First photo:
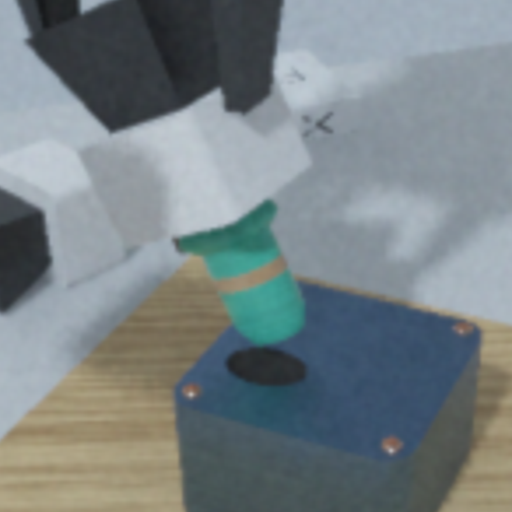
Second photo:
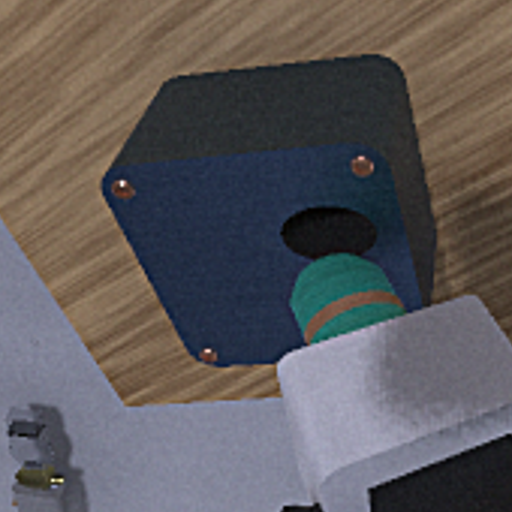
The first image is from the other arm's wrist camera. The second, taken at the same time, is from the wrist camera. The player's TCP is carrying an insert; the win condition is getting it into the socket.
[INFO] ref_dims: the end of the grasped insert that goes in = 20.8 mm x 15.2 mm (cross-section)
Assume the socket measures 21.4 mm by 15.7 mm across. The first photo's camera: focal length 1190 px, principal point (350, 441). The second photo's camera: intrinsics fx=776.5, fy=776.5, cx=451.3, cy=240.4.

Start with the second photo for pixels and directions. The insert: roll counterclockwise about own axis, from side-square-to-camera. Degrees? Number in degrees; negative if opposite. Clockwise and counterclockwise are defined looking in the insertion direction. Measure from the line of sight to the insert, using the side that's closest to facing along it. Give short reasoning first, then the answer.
Across its tip, its midline runs from (296, 285) to (364, 265)
Square to the camera, that would run from (298, 291) to (362, 259)
So it's rolled about 14° clockwise
Answer: -14
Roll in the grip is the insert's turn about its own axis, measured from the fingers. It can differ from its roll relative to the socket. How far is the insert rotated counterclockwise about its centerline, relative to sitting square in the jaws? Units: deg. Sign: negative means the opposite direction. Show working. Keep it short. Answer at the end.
Across its tip, its midline runs from (296, 285) to (364, 265)
Square in the fingers, that would run from (296, 285) to (364, 265)
So it's rolled about 0°
Answer: 0
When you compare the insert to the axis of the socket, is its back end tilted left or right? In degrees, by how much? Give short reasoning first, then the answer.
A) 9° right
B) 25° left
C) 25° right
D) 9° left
Tip at (330, 275)
50 mm back along its center line: (419, 451)
If it were straight, that would be at (285, 478)
The difference has a component of 125.1 px right
At about 5.86 px/mm, that's 125.1 / 5.86 = 21.3 mm
Its back end leans asin(21.3 / 50) = 25° that way, so its tip points left
Answer: C
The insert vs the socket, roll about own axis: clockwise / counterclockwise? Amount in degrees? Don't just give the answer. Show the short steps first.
Across its tip, its midline runs from (296, 285) to (364, 265)
Matched to the socket, that would run from (297, 289) to (363, 262)
So it's rolled about 8° clockwise
Answer: clockwise, 8°
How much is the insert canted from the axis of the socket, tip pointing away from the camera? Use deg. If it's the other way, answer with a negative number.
+9
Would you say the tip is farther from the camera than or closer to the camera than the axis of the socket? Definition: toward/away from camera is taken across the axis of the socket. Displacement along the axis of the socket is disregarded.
farther
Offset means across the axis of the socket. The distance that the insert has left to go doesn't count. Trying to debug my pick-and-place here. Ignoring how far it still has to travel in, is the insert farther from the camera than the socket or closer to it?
Farther
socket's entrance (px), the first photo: (266, 366)
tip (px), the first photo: (277, 332)
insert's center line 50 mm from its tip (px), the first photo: (190, 145)
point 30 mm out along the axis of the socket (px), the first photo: (262, 260)
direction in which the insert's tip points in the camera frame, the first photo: [0.38, 0.83, 0.40]
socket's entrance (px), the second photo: (328, 234)
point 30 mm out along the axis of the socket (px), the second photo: (304, 337)
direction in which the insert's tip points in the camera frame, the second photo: [-0.42, -0.58, 0.70]
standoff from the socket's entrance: 6.0 mm
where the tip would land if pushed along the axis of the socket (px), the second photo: (335, 256)
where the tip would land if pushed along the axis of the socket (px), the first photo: (278, 352)
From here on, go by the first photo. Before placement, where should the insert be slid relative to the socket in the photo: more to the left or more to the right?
It should be slid more to the left.
